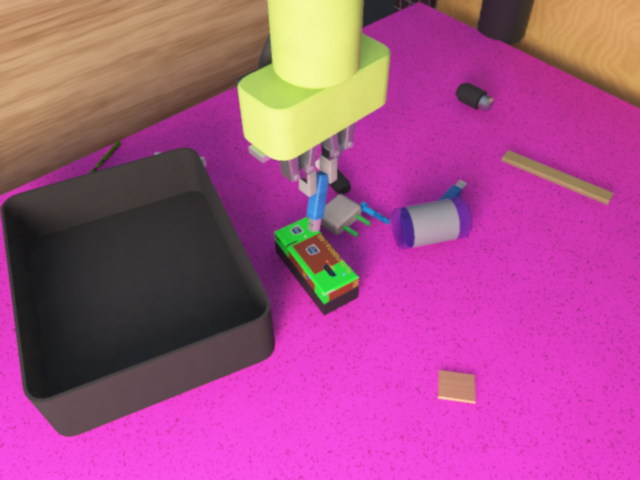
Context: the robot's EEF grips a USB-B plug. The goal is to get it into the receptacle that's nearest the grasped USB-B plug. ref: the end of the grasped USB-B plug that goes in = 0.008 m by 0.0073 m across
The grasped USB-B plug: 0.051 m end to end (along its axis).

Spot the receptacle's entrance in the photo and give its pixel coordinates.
(312, 249)
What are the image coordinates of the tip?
(313, 229)
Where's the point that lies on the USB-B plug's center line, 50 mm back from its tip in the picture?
(320, 174)
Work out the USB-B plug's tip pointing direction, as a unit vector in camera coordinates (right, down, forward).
[-0.13, 0.88, 0.46]
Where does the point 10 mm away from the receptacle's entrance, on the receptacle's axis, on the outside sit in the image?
(312, 242)
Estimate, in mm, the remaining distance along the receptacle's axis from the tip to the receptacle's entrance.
23 mm
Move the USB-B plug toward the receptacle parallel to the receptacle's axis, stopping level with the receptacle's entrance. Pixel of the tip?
(313, 247)
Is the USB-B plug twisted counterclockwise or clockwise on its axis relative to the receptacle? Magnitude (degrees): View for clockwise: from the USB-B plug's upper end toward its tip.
Can't tell exactly from this view: probably between 4° clockwise and 30° counterclockwise. A closer look or another angle would help.
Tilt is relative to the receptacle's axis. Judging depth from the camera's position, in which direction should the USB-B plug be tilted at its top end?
Toward the camera's position
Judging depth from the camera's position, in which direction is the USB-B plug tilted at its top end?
Away from the camera's position
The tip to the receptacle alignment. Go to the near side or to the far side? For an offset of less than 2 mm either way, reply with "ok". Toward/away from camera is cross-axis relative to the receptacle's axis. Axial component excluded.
near side
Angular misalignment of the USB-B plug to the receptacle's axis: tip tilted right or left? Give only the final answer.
left
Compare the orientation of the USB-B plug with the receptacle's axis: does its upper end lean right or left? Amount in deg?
right, 9°
